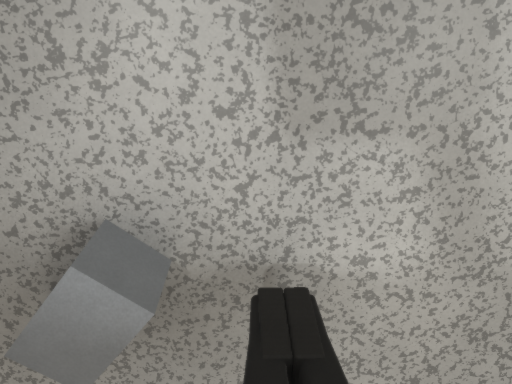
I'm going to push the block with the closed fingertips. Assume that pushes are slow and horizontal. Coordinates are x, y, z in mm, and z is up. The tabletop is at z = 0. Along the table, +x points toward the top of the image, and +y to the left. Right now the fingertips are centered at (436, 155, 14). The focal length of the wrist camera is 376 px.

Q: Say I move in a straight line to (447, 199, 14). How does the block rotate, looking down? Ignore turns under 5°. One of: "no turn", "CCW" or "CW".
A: CCW
